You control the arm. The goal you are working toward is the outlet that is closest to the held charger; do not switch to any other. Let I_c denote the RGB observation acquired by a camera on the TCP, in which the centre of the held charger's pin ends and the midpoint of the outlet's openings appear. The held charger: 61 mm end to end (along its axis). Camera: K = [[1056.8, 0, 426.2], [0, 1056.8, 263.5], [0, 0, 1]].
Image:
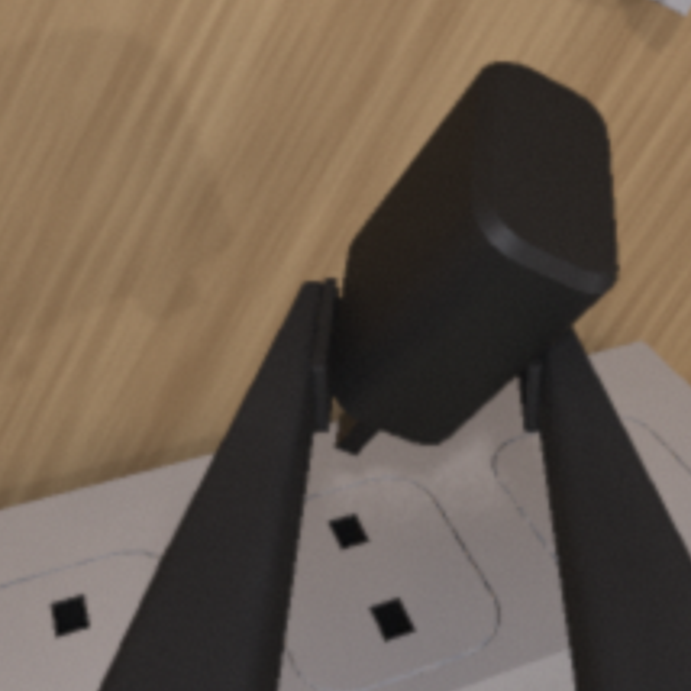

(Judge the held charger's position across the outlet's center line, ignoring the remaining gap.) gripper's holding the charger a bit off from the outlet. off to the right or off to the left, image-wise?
to the left

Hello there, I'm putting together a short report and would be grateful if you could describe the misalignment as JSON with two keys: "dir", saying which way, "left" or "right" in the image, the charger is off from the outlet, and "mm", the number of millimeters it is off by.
{"dir": "left", "mm": 1}

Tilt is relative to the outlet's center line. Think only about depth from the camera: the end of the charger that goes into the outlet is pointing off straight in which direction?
Away from the camera

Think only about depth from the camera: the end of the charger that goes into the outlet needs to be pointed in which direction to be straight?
Toward the camera

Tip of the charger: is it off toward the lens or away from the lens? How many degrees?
Away from the lens, 21°

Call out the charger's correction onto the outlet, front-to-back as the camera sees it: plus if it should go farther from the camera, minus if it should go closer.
-15 mm

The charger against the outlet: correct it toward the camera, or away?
toward the camera

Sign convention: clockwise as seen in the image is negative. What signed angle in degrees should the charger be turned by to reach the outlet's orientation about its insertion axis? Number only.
23

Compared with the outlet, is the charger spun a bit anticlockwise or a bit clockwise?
clockwise

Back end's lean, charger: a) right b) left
a

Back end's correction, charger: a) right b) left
b
